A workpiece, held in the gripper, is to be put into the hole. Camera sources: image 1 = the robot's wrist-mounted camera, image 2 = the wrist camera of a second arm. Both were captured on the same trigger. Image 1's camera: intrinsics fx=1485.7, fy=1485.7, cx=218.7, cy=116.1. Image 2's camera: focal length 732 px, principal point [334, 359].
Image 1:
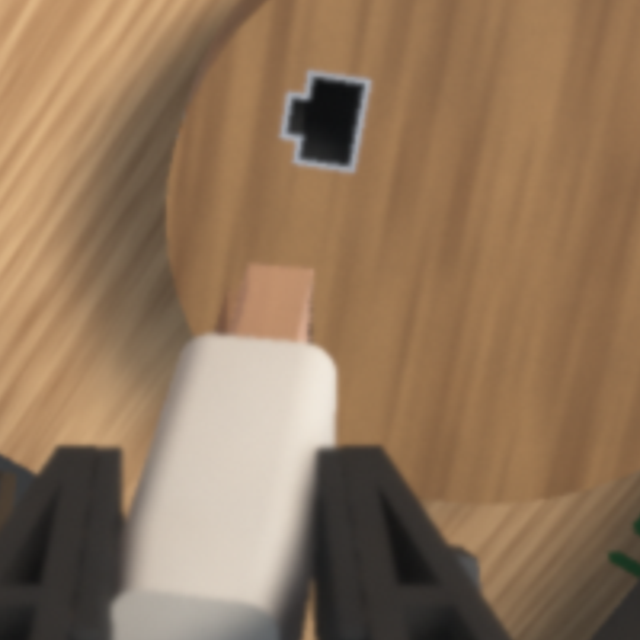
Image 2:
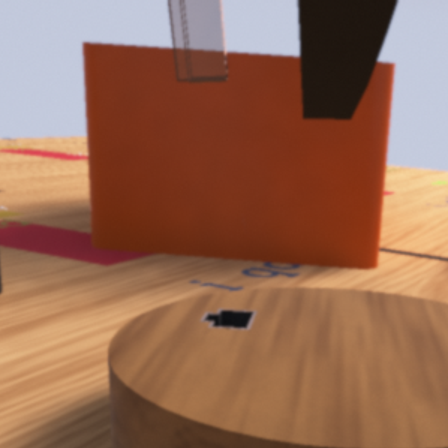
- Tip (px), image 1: [280, 312]
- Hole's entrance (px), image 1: [331, 122]
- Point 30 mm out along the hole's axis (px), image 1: [331, 218]
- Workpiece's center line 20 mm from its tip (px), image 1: [250, 435]
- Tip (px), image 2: [209, 79]
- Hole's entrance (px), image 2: [233, 319]
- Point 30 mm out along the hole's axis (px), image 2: [236, 168]
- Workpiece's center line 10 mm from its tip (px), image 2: [203, 17]
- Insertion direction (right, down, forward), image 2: [-0.06, 0.94, 0.34]
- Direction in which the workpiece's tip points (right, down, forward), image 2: [0.03, 0.89, 0.45]
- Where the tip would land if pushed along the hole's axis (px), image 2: [207, 323]
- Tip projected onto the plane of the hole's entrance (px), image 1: [292, 146]
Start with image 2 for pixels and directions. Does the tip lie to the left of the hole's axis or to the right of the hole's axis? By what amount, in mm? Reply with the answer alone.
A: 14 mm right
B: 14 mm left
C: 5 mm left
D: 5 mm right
C
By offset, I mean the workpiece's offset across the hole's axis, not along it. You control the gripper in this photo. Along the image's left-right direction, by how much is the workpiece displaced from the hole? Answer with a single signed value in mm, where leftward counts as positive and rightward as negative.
+5 mm
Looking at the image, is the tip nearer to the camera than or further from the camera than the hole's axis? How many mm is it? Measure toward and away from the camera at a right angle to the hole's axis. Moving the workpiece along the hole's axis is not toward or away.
3 mm nearer
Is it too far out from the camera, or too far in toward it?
Too far in toward the camera, 3 mm.
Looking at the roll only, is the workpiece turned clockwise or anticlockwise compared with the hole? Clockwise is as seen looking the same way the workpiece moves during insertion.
Anticlockwise
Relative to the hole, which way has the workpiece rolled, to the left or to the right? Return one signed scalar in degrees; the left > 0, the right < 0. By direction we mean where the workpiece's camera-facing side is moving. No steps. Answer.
-7.8
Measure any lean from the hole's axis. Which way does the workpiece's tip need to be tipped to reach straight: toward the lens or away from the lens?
Toward the lens, by 6.0°.
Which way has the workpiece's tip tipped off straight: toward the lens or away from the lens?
Away from the lens, by 6.0°.
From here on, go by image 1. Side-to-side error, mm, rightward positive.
-5 mm
